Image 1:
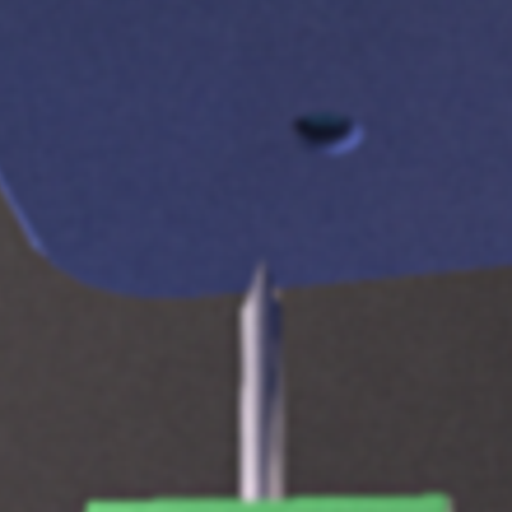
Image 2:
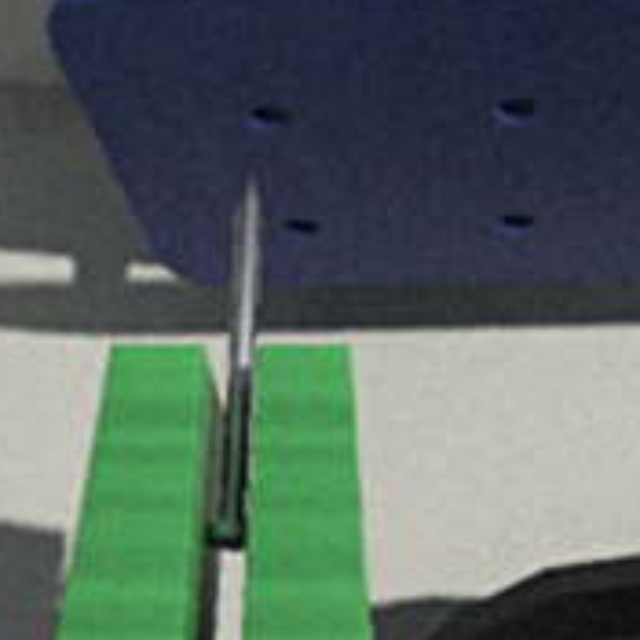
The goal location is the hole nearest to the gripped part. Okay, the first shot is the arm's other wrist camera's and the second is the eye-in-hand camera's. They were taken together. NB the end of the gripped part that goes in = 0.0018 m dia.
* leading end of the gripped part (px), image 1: (263, 263)
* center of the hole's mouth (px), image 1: (324, 133)
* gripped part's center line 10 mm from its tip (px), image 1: (261, 443)
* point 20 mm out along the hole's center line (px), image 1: (324, 490)
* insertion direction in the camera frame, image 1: [-0.05, -0.88, 0.47]
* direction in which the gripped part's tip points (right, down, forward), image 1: [-0.05, -0.88, 0.47]
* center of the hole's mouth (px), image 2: (269, 118)
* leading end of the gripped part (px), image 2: (251, 174)
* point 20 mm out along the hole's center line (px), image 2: (258, 349)
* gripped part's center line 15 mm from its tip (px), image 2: (241, 357)
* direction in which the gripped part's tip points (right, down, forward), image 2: [0.00, -0.91, 0.42]
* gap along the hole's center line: 6.9 mm
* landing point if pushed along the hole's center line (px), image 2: (255, 97)
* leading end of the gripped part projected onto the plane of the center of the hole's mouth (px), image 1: (265, 147)
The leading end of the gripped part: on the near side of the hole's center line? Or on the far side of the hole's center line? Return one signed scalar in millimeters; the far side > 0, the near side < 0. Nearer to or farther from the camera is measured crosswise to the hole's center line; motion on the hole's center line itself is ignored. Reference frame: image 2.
-3.0
